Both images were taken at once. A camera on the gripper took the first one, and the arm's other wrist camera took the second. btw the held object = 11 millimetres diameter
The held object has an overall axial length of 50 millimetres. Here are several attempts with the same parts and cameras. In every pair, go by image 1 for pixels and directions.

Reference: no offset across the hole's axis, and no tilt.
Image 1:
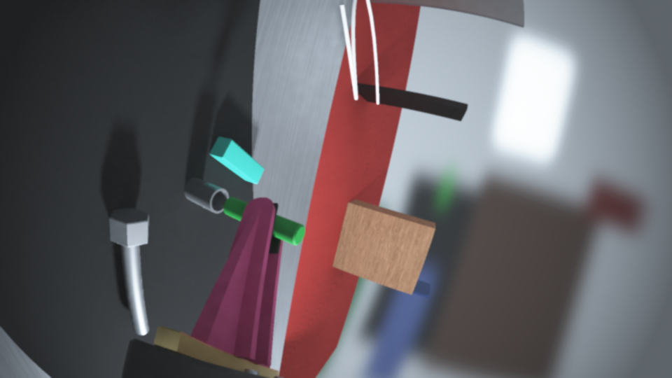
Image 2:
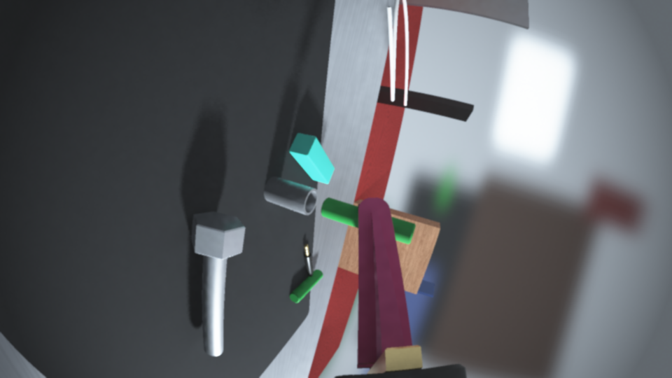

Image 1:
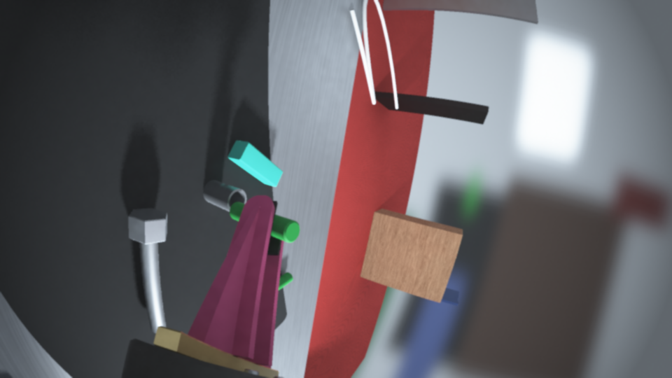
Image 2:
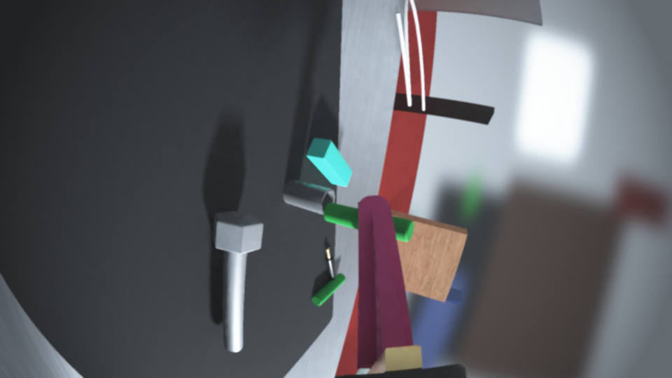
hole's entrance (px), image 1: (237, 201)

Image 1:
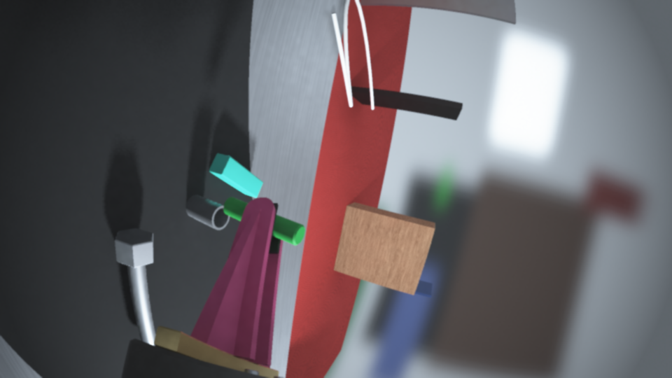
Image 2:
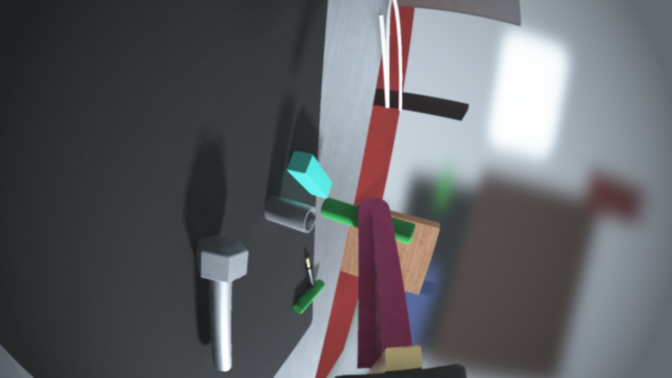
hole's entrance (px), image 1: (221, 217)

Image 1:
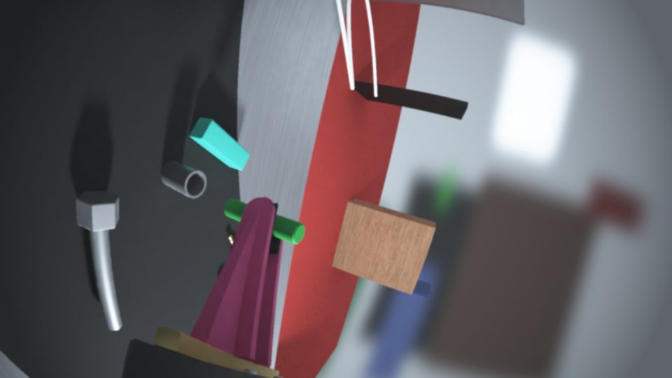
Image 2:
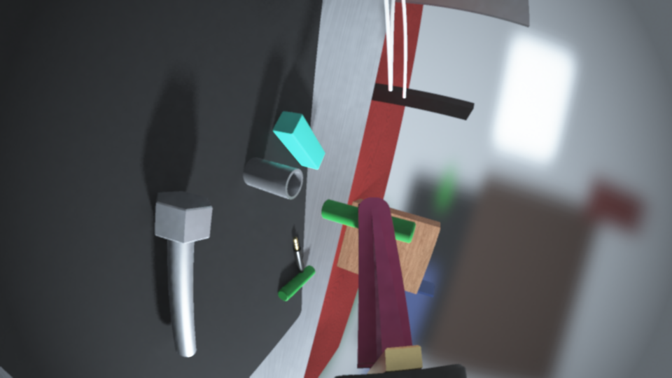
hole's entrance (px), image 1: (195, 184)

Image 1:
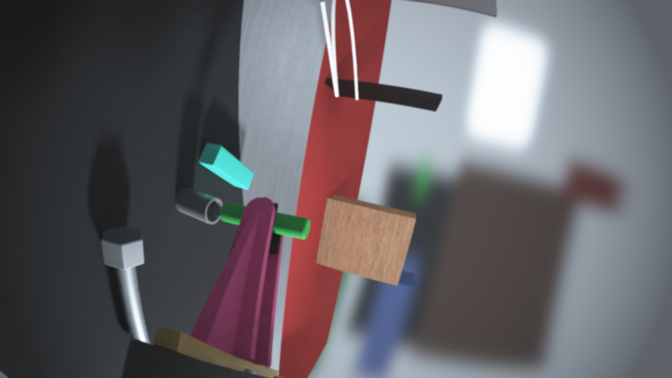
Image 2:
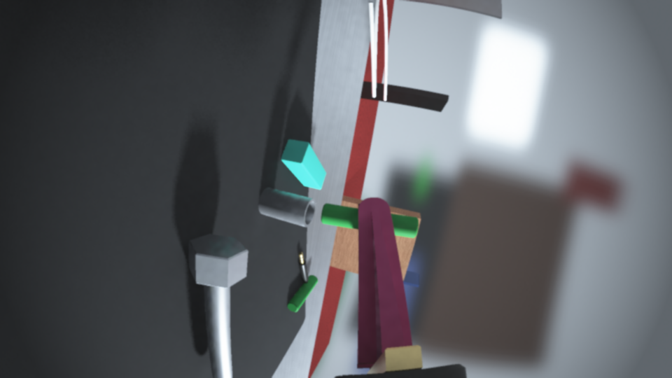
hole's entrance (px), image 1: (214, 211)
